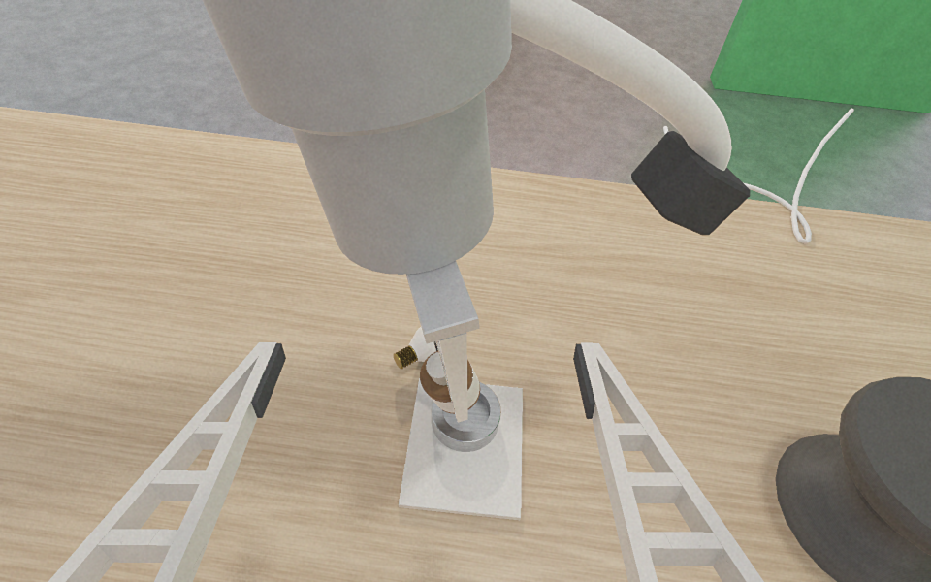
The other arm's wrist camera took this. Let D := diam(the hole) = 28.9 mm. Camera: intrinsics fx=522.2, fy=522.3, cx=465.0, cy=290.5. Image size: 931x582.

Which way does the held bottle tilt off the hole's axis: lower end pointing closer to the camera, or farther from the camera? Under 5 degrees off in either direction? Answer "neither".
Farther
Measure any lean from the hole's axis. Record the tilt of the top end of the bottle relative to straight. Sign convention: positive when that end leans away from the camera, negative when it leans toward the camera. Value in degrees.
-14.9°
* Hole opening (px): (466, 408)
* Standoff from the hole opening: 25.0 mm
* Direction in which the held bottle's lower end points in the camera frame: [0.18, 0.45, 0.88]
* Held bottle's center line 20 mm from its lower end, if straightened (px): (458, 371)
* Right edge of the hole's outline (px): (490, 411)
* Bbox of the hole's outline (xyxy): [442, 387, 490, 431]
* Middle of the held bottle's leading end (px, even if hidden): (457, 390)
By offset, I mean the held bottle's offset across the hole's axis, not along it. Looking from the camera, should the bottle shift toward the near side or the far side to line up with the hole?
Far side
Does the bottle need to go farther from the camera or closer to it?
Farther from the camera, by 2.8 mm.
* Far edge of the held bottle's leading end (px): (458, 371)
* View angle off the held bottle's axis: 19.5 degrees
